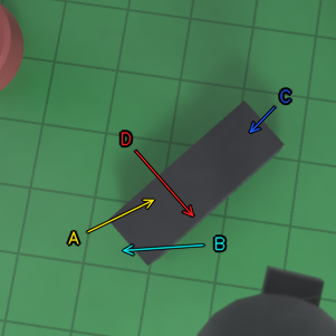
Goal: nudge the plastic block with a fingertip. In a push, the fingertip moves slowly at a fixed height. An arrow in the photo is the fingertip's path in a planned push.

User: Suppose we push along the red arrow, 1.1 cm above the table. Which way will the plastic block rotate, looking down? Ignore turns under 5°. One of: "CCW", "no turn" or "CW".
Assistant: CCW
